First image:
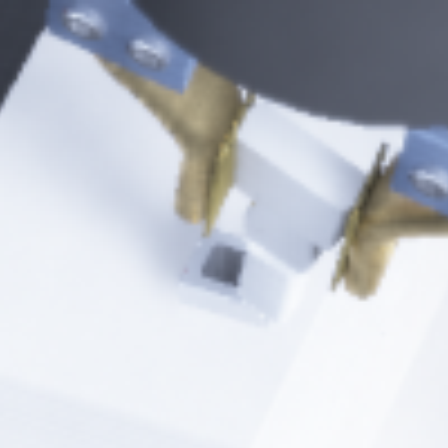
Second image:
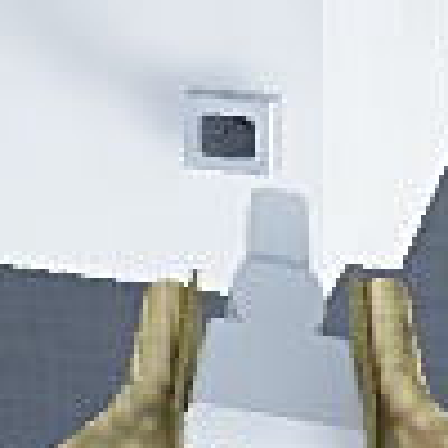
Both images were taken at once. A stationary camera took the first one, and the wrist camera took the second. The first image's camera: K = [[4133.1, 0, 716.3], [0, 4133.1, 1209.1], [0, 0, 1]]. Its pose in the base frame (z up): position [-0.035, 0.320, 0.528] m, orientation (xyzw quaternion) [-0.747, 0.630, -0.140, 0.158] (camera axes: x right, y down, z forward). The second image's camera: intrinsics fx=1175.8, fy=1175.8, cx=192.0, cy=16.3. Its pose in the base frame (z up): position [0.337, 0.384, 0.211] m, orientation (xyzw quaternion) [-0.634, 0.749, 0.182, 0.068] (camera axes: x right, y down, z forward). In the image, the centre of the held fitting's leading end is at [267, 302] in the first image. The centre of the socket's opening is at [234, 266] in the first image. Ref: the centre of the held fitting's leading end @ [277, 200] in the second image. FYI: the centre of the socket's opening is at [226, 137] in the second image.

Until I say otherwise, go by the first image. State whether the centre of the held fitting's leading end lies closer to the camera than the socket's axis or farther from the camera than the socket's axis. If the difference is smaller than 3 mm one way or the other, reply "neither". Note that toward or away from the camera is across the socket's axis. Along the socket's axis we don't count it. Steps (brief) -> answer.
The first image: tip at [267, 302], socket at [234, 266]
The second image: tip at [277, 200], socket at [226, 137]
Let g be the gap along the axis, d the offset away from the first image's camera, and s the offset to the right in the first image
s ≈ 3.8 mm
In the first image it looks -5.2 mm out along the axis: 0.61 g + 0.79 d = -5.2
In the second image it looks 10.4 mm across the axis (down is positive): -0.97 d + 0.26 s = 10.4
Solving: g = 4.0 mm, d = -9.7 mm
Answer: closer

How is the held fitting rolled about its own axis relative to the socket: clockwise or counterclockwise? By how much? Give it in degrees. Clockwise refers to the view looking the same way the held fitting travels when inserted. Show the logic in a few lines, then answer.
Across its tip, its midline runs from [252, 292] to [282, 313]
Matched to the socket, that would run from [250, 295] to [284, 310]
So it's rolled about 12° clockwise
Answer: 12 degrees clockwise

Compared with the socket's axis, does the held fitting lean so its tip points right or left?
left

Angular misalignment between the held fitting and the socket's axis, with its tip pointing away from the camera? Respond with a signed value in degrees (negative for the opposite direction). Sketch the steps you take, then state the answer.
Tip at [267, 302]
30 mm back along its center line: [289, 210]
If it were straight, that would be at [247, 159]
The difference has a component of 49.4 px closer to the camera
At about 6.31 px/mm, that's 49.4 / 6.31 = 7.8 mm
Its back end leans asin(7.8 / 30) = 15° that way, so its tip points farther from the camera
Answer: 15

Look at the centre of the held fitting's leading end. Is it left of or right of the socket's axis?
right

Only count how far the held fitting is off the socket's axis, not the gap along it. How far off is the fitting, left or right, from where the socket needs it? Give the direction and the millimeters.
3.8 mm right

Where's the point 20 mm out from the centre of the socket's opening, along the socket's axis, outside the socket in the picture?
[219, 173]

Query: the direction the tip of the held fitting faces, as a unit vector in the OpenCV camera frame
[-0.20, 0.18, 0.96]

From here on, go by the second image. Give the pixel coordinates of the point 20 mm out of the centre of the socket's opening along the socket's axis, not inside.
[175, 184]

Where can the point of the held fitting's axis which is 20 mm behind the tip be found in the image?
[276, 286]

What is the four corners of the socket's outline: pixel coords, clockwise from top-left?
[198, 113], [255, 118], [255, 160], [199, 155]

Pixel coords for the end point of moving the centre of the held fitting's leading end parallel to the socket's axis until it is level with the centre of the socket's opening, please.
[285, 190]

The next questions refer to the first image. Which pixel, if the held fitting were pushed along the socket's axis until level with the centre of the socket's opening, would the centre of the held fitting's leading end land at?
[270, 321]
